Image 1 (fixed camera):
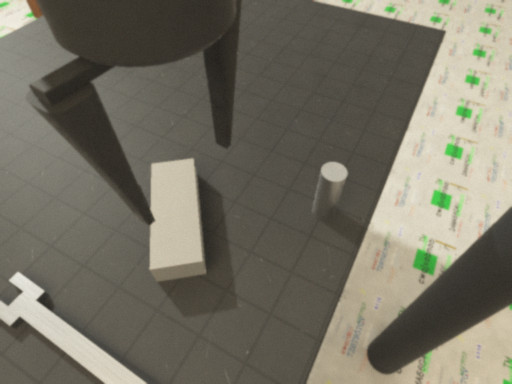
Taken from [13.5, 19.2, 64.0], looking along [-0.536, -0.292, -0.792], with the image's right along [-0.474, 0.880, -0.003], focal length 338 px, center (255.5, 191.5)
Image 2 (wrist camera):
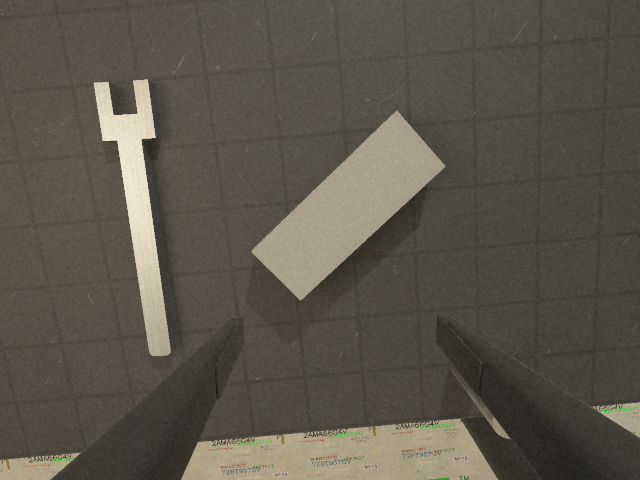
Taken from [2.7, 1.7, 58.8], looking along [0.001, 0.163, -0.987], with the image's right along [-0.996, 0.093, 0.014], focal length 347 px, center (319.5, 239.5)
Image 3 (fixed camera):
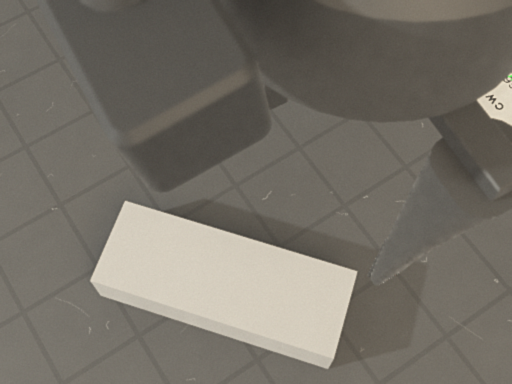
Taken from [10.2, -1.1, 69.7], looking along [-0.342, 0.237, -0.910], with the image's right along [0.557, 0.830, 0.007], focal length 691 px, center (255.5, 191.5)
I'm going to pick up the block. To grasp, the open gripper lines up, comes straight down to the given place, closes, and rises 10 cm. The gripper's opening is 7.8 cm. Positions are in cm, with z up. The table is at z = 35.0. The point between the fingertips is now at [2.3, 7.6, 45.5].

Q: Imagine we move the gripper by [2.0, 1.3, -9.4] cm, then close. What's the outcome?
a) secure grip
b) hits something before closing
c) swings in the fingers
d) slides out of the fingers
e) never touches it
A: d

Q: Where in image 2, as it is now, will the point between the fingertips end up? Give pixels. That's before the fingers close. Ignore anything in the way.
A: [302, 292]

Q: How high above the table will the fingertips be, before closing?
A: 1.1 cm

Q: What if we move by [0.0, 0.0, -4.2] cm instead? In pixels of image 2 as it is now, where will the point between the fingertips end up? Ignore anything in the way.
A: [334, 295]

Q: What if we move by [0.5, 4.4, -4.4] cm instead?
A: [331, 371]

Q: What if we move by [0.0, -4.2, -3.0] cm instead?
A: [328, 218]

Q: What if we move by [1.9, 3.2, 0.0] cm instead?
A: [301, 404]
